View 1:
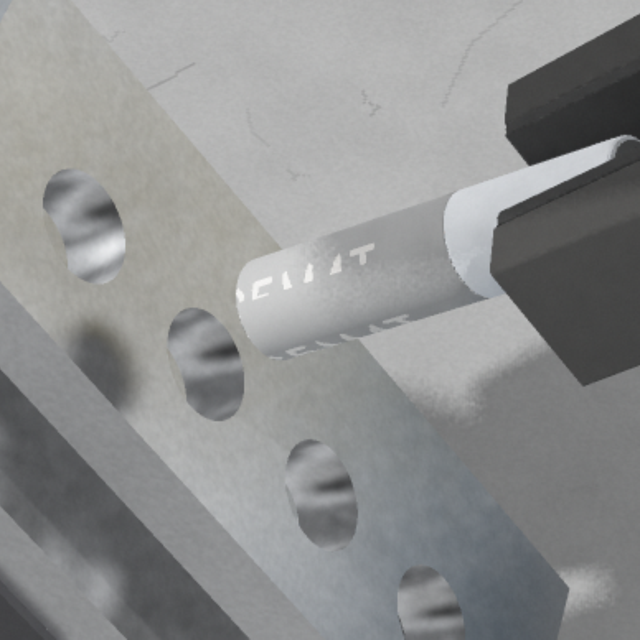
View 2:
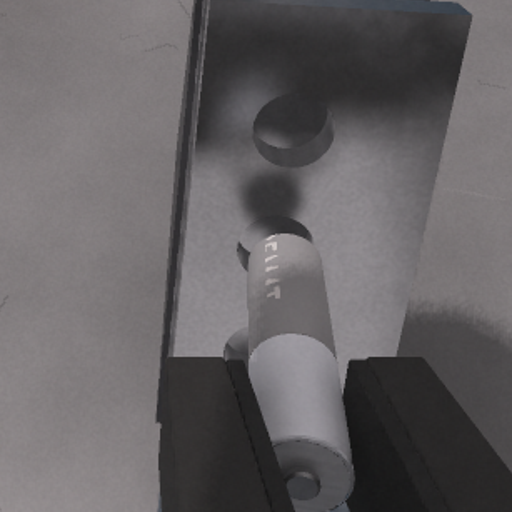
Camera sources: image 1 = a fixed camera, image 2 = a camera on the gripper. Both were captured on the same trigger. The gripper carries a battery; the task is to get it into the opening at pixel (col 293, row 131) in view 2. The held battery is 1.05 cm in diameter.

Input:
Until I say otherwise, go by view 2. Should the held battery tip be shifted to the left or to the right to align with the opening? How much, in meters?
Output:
0.0056 m right
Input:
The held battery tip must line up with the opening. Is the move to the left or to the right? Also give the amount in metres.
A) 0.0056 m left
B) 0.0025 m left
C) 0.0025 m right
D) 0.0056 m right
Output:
D
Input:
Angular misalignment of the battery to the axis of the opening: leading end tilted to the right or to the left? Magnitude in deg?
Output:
3 deg right
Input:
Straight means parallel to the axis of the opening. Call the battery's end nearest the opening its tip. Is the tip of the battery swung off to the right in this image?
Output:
Yes.
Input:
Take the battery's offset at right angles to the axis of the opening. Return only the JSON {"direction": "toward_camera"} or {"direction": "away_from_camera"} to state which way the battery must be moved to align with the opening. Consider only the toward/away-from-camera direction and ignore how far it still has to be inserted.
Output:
{"direction": "toward_camera"}
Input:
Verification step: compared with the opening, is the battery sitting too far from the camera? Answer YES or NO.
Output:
YES
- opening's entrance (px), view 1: (84, 226)
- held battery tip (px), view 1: (268, 310)
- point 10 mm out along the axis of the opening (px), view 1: (159, 194)
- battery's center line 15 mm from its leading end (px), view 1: (387, 272)
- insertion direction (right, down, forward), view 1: [-0.72, 0.31, 0.62]
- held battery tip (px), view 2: (284, 264)
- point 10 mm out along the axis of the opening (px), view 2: (300, 157)
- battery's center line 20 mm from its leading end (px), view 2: (290, 342)
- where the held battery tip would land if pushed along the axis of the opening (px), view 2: (278, 229)
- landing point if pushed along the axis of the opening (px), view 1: (184, 340)
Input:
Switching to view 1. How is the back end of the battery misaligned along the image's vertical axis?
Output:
Tilted down
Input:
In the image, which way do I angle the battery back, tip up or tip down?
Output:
Tip down
